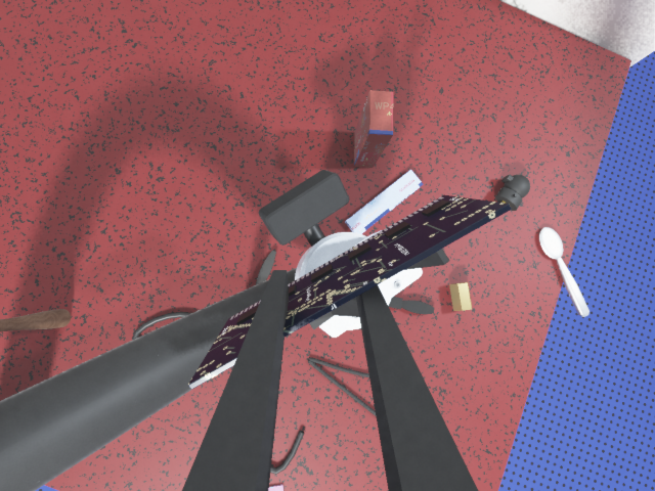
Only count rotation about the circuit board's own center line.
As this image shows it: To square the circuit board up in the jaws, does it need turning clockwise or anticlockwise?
Clockwise
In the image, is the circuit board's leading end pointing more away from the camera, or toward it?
Away
